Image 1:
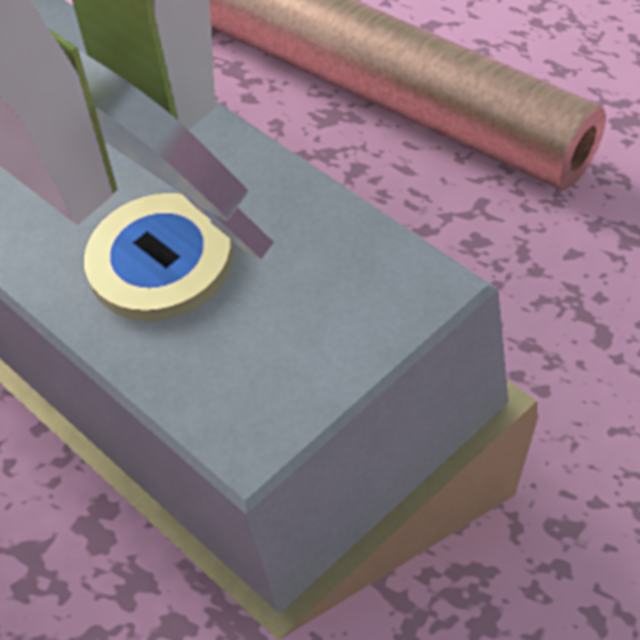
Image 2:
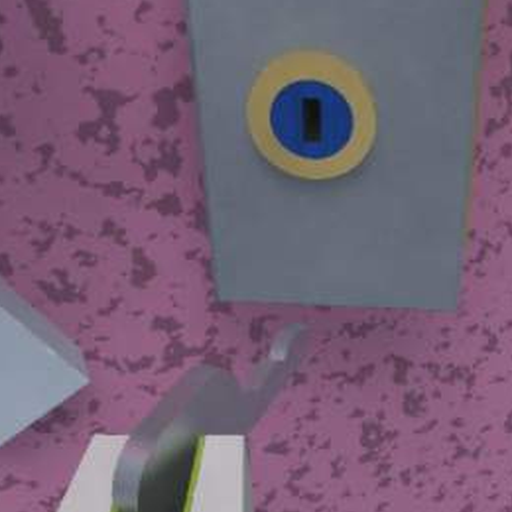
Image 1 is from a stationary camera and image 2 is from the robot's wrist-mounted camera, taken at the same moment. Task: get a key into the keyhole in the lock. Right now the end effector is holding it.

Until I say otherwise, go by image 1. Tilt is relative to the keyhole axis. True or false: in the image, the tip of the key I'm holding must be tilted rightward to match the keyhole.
False

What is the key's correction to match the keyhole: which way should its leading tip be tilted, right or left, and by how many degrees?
Left, 17 degrees

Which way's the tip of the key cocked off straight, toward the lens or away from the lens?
Away

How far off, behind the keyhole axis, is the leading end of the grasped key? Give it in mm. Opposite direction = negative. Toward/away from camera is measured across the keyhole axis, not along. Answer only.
-22

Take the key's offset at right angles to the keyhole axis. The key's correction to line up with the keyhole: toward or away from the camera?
Away
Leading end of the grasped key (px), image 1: (256, 246)
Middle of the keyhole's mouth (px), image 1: (156, 249)
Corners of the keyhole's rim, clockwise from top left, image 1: (131, 243), (147, 230), (181, 257), (166, 269)
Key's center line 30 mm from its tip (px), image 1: (138, 135)
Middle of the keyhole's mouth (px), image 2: (311, 120)
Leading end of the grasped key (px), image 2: (303, 330)
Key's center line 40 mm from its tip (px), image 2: (164, 506)
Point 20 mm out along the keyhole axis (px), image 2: (300, 182)
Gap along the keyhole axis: 20 mm
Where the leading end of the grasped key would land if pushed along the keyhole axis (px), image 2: (313, 260)
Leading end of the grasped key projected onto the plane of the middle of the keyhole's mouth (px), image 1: (284, 351)
